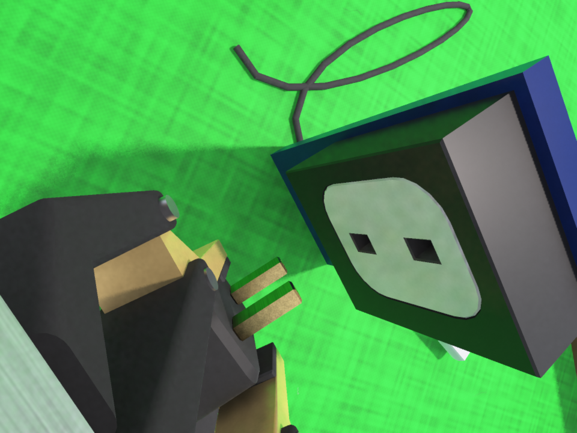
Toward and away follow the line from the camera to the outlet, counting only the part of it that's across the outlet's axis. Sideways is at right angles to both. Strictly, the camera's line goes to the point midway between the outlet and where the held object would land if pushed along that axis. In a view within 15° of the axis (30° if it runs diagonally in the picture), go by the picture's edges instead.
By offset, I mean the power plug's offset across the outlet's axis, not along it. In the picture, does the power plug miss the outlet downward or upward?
It misses upward in the picture.
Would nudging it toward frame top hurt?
Yes
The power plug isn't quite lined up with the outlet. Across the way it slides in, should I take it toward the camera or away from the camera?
toward
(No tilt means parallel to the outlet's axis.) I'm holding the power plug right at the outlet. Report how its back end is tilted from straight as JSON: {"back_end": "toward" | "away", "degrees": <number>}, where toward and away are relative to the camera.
{"back_end": "away", "degrees": 18.4}
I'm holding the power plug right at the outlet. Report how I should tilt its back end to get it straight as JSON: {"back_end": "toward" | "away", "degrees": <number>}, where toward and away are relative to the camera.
{"back_end": "toward", "degrees": 18.4}
